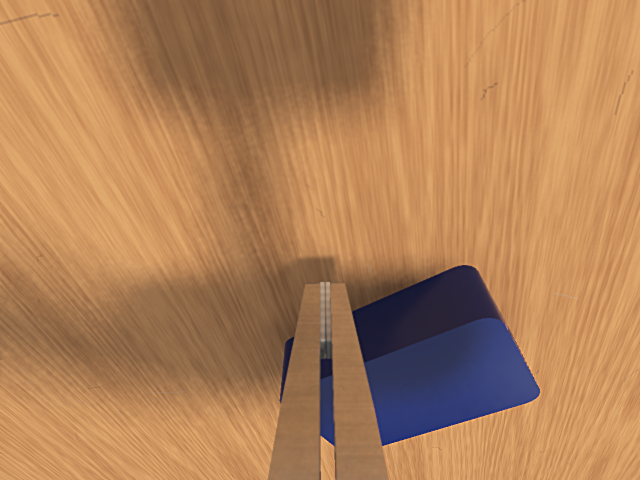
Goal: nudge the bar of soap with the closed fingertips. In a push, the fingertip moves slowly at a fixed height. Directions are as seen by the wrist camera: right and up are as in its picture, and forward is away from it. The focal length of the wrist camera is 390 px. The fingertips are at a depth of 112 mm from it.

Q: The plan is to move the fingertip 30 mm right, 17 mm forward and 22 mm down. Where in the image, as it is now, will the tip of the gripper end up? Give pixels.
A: [415, 351]

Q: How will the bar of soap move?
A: It slides, and turns clockwise by about 20° (seen from above).
